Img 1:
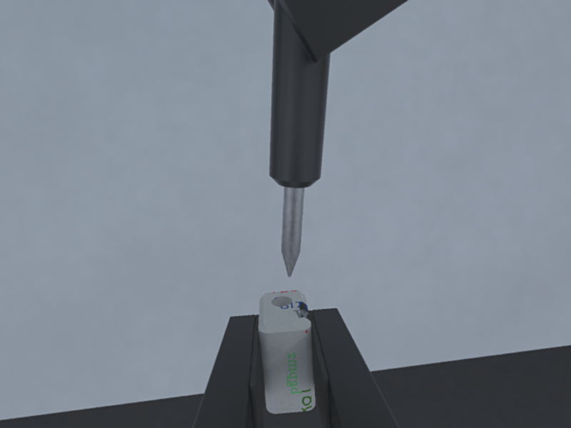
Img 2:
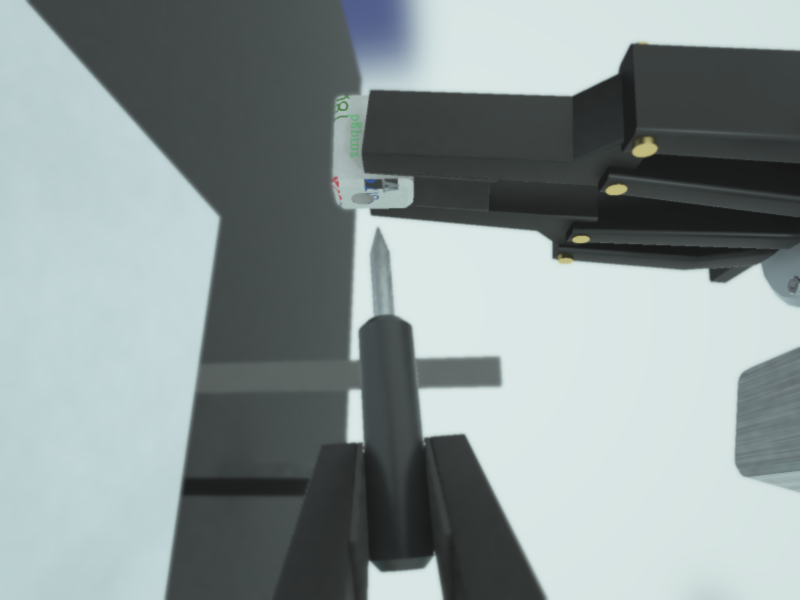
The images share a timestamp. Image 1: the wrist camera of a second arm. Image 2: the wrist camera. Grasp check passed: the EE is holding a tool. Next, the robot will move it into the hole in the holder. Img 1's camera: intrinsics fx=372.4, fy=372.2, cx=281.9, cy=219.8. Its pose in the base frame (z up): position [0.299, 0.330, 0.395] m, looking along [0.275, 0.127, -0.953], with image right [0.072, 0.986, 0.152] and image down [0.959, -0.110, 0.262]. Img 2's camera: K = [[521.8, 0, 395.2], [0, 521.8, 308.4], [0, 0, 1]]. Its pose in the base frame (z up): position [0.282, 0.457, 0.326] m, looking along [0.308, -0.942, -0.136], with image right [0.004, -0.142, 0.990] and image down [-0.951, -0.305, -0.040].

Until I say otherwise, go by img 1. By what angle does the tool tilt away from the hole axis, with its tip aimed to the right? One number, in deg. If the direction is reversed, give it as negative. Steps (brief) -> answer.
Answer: Tip at (289, 276)
50 mm back along its center line: (300, 73)
If it were straight, that would be at (275, 75)
The difference has a component of 24.6 px to the right
At about 4.5 px/mm, that's 24.6 / 4.5 = 5.5 mm
Its rear end leans asin(5.5 / 50) = 6° that way, so its tip points to the left
Answer: -6
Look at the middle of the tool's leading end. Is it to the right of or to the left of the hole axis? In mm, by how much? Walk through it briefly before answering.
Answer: Tip at (289, 276), hole at (281, 301)
Gap along the axis ≈ 9.4 mm
Pushed straight in, it lands at (291, 308)
Its miss has a component of 9.4 px to the right
Scale that way ≈ 3.6 px/mm
Offset = 9.4 / 3.6 = 2.6 mm
Answer: 2.6 mm right
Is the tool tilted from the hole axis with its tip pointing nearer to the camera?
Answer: No
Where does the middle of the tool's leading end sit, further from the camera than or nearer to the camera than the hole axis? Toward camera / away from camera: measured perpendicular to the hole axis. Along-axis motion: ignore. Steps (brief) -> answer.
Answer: Img 1: tip at (289, 276), hole at (281, 301)
Img 2: tip at (377, 227), hole at (362, 199)
Let g be the gap along the axis, d the offset away from img 1's camera, and s the offset to the right in img 1
s ≈ 2.6 mm
In img 1 it looks 6.3 mm out along the axis: 0.88 g + 0.48 d - 0.01 s = 6.3
In img 2 it looks 3.8 mm across the axis (right is positive): -1.0 d - 0.08 s = 3.8
Solving: g = 9.4 mm, d = -4.0 mm
Answer: Nearer
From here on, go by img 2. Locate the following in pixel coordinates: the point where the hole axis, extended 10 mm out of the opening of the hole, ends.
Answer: (362, 234)
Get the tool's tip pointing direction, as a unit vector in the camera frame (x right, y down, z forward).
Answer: [-0.08, -0.91, 0.41]
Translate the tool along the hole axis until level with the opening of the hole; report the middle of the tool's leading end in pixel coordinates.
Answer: (378, 193)
